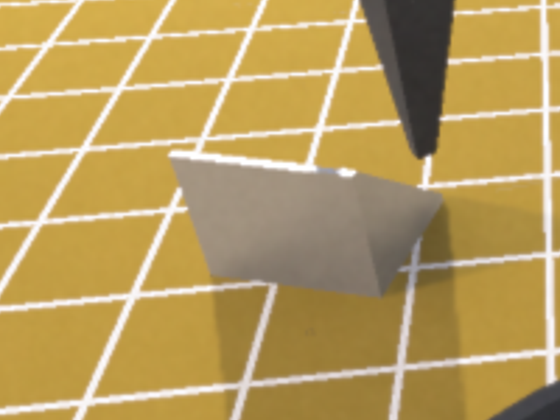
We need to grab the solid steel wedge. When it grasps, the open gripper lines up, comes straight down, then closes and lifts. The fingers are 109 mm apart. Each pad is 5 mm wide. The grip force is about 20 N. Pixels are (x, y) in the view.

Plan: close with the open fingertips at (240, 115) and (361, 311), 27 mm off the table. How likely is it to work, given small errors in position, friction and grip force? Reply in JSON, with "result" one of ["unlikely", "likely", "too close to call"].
{"result": "unlikely"}
